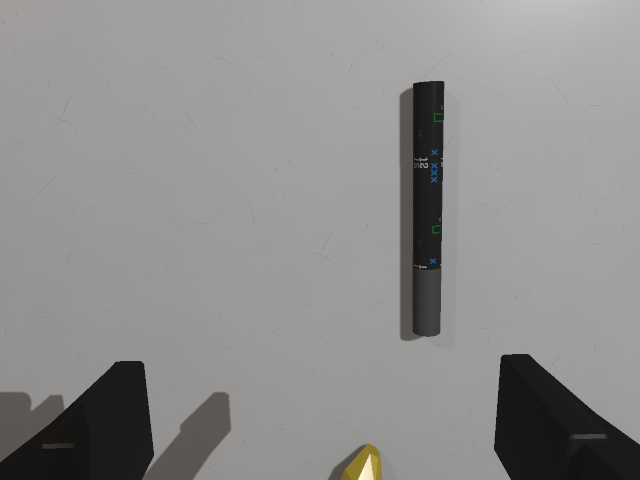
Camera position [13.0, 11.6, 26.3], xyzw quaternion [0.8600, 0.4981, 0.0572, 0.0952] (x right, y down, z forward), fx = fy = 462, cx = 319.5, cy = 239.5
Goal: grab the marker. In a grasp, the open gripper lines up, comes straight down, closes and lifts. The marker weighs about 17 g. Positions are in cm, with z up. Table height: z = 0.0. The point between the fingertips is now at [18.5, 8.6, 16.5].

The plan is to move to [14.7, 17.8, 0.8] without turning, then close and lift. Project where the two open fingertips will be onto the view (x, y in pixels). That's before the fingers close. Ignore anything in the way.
[357, 104] and [511, 101]

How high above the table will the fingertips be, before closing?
0.8 cm

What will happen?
It's held firmly, and lifts cleanly.

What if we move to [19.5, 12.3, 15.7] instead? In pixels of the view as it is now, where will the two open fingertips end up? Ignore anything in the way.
[307, 354] and [637, 348]

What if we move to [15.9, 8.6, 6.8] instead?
[194, 232] and [385, 228]

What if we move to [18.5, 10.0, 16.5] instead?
[201, 382] and [552, 375]

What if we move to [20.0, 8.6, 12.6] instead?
[218, 375] and [470, 370]

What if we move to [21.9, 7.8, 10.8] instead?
[238, 399] and [458, 396]
